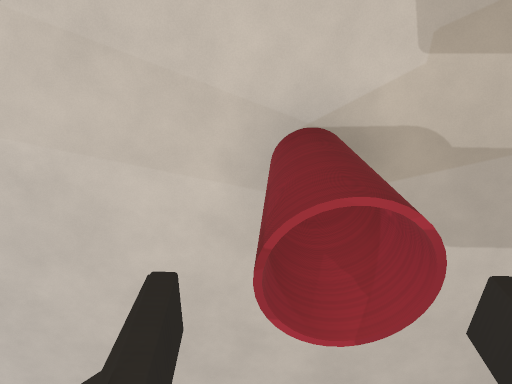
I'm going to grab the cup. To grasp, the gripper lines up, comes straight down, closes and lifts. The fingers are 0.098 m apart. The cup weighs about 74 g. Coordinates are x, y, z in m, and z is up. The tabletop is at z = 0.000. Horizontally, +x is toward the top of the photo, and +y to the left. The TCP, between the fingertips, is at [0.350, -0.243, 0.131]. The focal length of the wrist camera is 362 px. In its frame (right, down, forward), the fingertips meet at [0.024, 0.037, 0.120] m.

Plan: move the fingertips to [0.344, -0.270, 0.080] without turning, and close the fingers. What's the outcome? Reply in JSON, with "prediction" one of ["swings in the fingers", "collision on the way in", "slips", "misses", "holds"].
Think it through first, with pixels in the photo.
Open fingertips: [261, 230] and [471, 233]
Their height above the table: 0.080 m
Way in: a finger hits the cup at [260, 295].
Answer: {"prediction": "collision on the way in"}

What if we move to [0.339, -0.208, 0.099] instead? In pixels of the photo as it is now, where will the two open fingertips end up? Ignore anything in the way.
[116, 265] and [346, 268]
